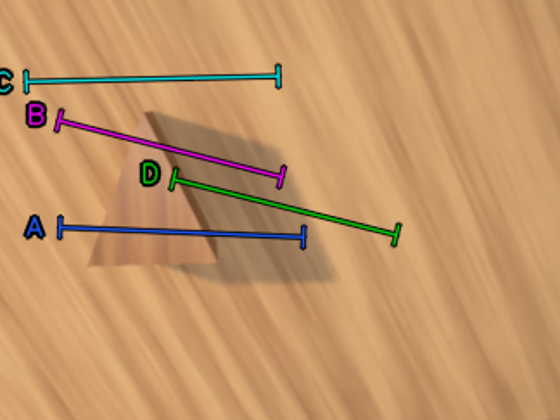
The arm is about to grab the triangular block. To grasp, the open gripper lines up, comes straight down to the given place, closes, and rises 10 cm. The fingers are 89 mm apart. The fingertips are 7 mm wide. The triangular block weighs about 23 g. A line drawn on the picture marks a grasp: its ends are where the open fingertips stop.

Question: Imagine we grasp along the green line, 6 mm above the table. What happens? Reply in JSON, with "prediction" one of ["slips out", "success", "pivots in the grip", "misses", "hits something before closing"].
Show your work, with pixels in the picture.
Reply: Open fingertips: (173, 179) and (396, 234)
Way in: a finger hits the triangular block at (166, 197).
Answer: {"prediction": "hits something before closing"}
